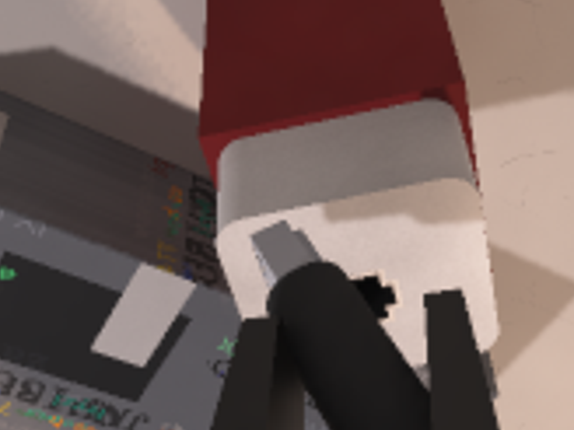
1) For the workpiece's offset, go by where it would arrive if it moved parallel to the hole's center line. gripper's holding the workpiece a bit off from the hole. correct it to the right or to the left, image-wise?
to the right

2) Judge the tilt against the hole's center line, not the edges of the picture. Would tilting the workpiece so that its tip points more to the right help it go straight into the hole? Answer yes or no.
yes

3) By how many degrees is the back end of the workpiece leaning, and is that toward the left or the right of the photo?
21°, toward the right.

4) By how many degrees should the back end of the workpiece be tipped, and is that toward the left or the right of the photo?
21°, toward the left.

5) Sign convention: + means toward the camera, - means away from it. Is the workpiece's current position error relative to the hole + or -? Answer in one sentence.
The error is +.
